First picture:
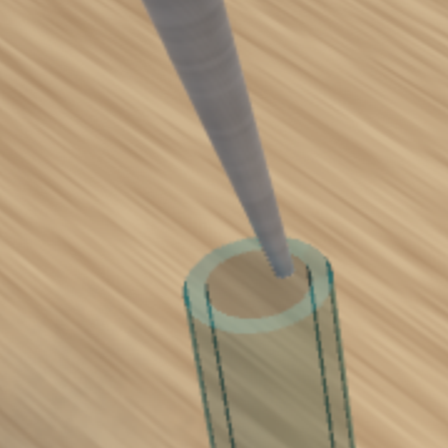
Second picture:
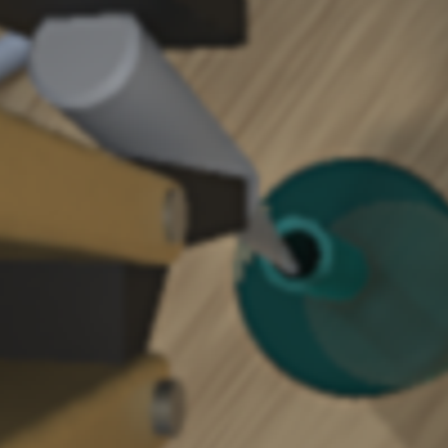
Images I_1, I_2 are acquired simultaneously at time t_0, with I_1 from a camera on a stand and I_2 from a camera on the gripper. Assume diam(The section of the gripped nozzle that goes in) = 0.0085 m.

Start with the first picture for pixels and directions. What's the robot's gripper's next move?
Swing the gripped nozzle's back end 10° right and 2° closer to the camera, pivoting on its leading end. Shift the gripped nozzle 2 mm left and 1 mm farther from the camera. Then push it straight in.
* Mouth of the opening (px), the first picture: (258, 283)
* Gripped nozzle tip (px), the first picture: (284, 271)
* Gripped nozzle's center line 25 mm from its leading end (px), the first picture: (197, 35)
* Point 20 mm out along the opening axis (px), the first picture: (229, 96)
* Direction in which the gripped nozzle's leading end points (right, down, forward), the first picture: [0.19, 0.78, 0.59]
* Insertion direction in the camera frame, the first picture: [0.02, 0.80, 0.60]
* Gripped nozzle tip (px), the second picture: (292, 268)
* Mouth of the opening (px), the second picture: (295, 254)
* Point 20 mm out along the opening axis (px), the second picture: (270, 244)
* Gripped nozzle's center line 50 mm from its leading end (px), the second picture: (207, 181)
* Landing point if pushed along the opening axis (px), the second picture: (294, 269)
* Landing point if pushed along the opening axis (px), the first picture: (287, 287)
